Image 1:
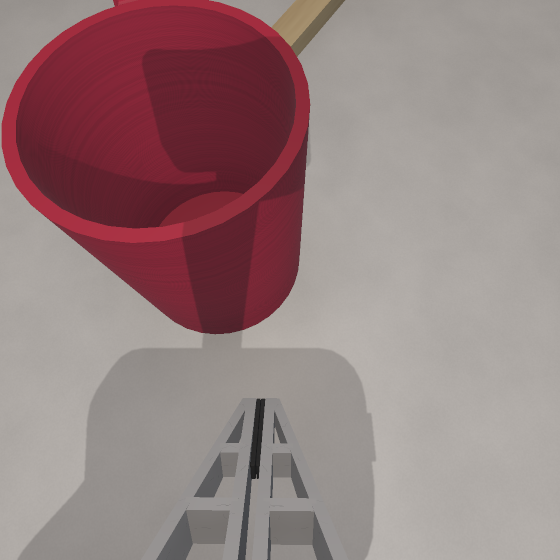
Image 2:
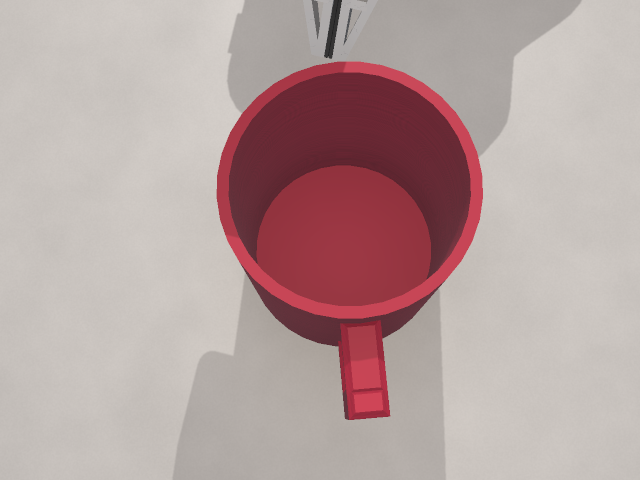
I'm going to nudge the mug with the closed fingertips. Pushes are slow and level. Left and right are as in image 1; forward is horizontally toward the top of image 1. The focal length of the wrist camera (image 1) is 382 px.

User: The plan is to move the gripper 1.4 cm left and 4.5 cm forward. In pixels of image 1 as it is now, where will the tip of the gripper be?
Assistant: (229, 288)

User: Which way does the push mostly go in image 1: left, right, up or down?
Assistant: up

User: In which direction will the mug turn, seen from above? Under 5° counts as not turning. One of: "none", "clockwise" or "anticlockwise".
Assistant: none

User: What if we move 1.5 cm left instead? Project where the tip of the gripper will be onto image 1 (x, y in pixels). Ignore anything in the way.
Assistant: (221, 404)

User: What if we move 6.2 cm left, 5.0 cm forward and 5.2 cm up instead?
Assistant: (37, 217)

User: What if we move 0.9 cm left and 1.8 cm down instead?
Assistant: (243, 406)

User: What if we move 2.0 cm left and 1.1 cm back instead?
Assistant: (205, 437)
